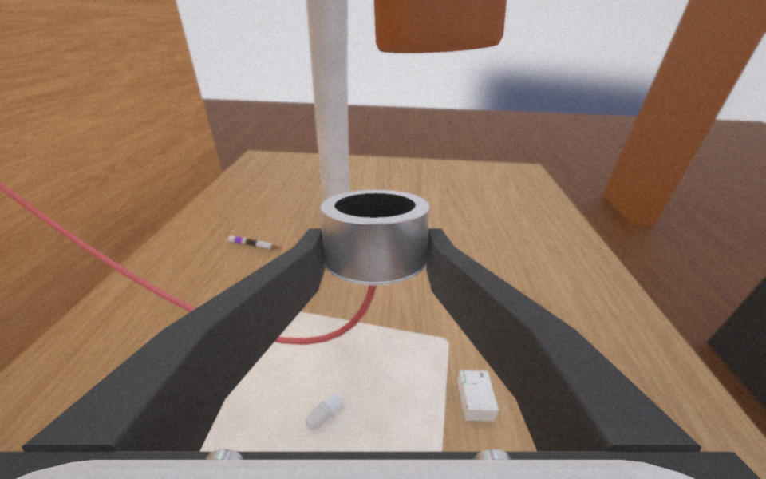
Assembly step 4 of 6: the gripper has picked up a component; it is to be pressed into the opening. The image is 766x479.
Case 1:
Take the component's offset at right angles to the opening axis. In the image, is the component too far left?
No
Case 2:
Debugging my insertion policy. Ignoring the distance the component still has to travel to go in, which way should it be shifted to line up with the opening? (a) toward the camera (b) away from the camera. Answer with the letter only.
b
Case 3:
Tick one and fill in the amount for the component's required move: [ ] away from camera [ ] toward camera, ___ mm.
Away from camera, 29 mm
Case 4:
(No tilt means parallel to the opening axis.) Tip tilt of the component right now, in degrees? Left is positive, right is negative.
-2°
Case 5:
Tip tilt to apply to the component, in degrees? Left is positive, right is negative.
+2°
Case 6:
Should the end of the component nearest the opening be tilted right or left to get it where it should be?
left
